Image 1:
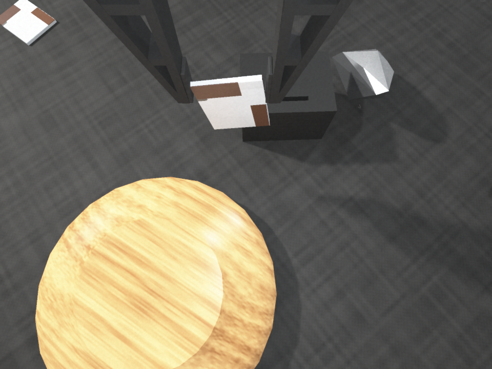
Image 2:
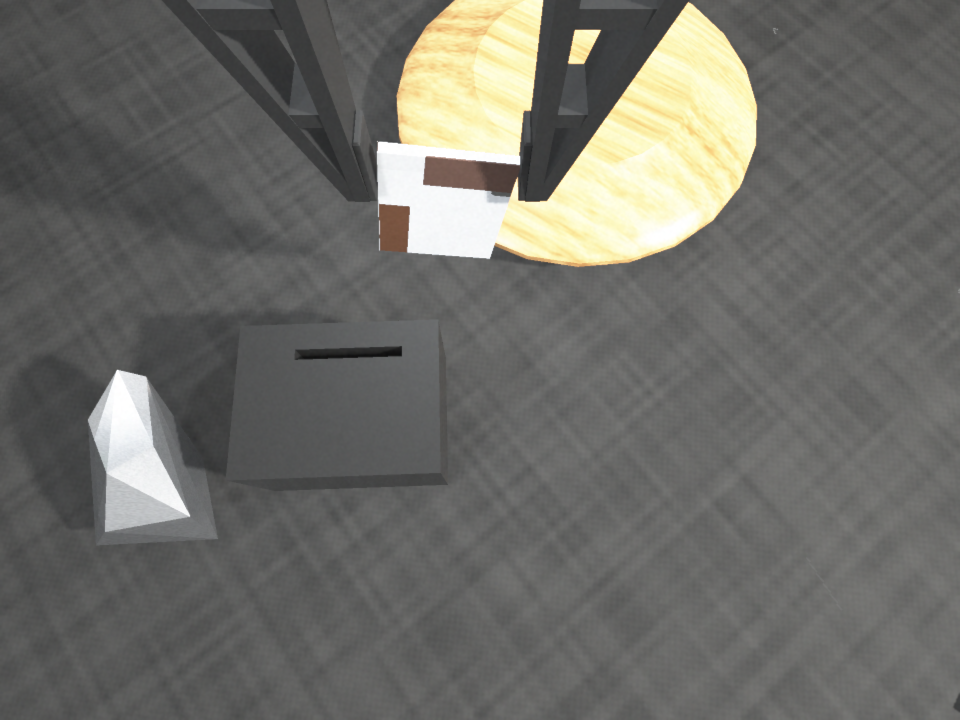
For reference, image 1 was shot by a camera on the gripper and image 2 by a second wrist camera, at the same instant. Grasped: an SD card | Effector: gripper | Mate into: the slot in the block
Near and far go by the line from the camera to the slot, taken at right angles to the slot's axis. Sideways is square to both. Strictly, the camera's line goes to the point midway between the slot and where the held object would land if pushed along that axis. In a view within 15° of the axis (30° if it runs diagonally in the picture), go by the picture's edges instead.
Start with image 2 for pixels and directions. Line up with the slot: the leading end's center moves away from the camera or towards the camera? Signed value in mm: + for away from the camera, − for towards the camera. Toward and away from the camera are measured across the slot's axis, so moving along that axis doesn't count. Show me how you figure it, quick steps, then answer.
Image 2: leading end at (435, 250), slot at (348, 352)
Image 1: leading end at (241, 125), slot at (283, 99)
Let g be the gap along the axis, d the offset away from image 2's camera, and s the offset to the right in image 2
s ≈ 26.1 mm
In image 2 it looks 7.6 mm out along the axis: 0.37 g + 0.89 d - 0.25 s = 7.6
In image 1 it looks -13.9 mm out along the axis: 0.56 g - 0.68 d - 0.47 s = -13.9
Solving: g = 10.9 mm, d = 11.4 mm
Final answer: -11.4

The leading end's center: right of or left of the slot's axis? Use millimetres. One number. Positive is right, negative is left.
26.1

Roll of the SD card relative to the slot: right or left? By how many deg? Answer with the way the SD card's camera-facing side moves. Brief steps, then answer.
Across its leading end, its midline runs from (379, 246) to (489, 254)
Matched to the slot, that would run from (379, 248) to (489, 253)
So it's rolled about 2° left
Final answer: 2° left

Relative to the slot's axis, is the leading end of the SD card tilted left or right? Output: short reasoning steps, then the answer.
Leading end at (435, 250)
30 mm back along its center line: (449, 161)
If it were straight, that would be at (422, 165)
The difference has a component of 26.9 px right
At about 5.85 px/mm, that's 26.9 / 5.85 = 4.6 mm
Its tail end leans asin(4.6 / 30) = 9° that way, so its leading end points left
Final answer: left
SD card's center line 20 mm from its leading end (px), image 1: (232, 100)
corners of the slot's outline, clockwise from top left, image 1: (258, 97), (308, 96), (308, 100), (258, 102)
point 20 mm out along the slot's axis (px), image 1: (289, 71)
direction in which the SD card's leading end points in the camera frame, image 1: [0.15, 0.26, 0.95]
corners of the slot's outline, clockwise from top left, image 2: (294, 349), (402, 346), (402, 356), (294, 359)
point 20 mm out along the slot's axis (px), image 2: (325, 321)
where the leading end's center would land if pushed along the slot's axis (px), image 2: (438, 272)
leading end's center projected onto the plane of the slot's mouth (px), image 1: (242, 136)
